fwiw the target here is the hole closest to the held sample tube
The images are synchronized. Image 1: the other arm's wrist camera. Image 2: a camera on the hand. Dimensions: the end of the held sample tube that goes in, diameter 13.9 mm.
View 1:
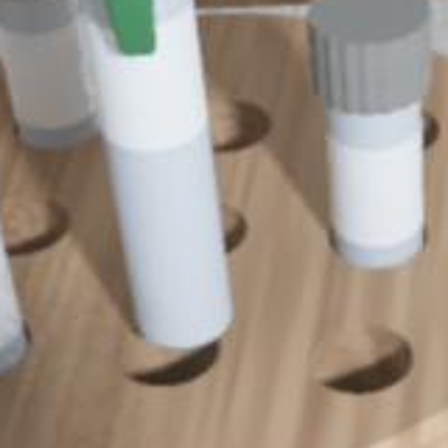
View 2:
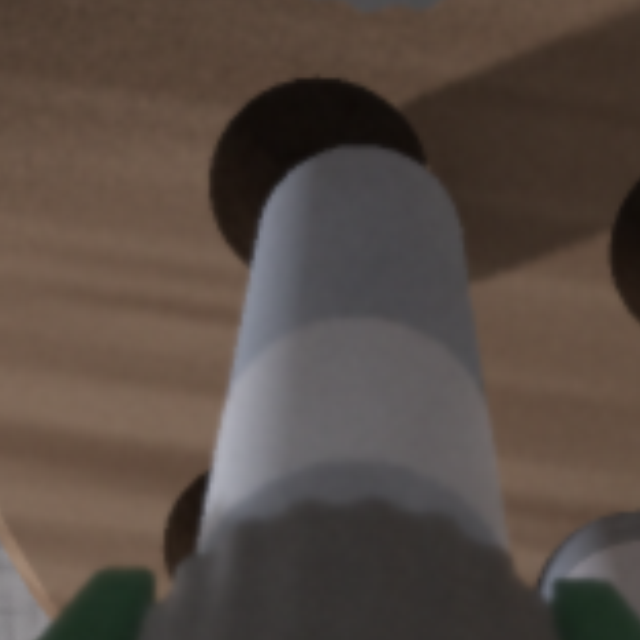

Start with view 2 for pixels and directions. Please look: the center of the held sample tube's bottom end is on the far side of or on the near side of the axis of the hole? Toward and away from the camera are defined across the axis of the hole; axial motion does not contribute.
Far side
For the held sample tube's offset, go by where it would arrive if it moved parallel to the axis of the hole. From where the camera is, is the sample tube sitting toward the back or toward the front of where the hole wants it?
back
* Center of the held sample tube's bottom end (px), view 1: [185, 320]
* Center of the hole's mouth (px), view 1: [167, 351]
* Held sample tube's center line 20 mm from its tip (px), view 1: [167, 208]
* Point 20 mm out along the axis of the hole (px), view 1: [149, 241]
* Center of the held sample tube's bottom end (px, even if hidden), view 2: [360, 241]
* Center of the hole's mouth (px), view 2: [319, 187]
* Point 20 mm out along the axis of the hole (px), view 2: [310, 281]
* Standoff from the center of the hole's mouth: 3.1 mm
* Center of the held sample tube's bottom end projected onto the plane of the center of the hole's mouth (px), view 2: [360, 227]
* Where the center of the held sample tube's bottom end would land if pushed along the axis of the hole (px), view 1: [187, 337]
